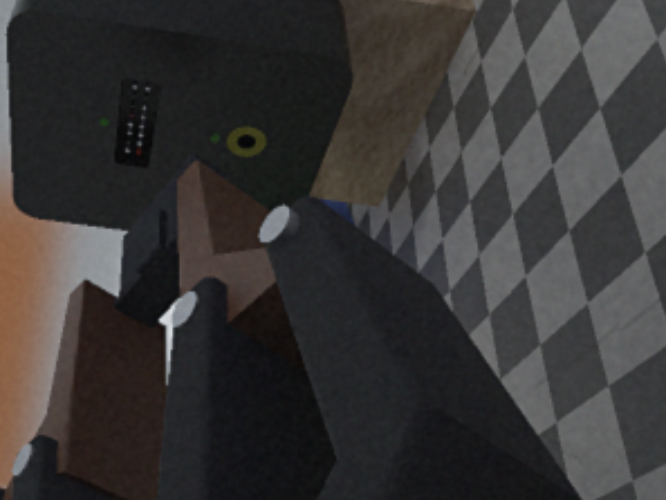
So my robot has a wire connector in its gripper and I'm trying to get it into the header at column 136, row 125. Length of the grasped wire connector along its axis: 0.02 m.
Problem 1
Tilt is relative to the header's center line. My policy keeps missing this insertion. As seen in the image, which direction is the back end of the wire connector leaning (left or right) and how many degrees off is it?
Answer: Right, 3 degrees
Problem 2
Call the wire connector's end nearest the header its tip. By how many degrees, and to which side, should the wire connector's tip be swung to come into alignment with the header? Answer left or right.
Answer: 3 degrees, right
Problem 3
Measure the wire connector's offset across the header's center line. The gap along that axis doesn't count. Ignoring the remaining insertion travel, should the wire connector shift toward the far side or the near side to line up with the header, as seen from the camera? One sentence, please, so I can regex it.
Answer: It should shift toward the far side.
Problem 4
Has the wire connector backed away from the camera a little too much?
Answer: No
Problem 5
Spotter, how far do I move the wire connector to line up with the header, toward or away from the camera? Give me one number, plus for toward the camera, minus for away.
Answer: -5 mm
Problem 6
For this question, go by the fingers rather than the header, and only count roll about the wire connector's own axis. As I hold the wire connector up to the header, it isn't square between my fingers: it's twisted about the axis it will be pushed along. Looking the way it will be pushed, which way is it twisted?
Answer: Counterclockwise
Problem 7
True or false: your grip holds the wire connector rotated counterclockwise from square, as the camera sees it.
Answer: True
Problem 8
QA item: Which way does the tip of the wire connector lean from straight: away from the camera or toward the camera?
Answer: The tip leans 13° away from the camera.
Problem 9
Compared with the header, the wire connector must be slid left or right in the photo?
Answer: Left
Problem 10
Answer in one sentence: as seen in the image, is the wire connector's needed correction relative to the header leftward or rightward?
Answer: Its needed correction is leftward.
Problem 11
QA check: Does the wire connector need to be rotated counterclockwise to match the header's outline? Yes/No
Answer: Yes
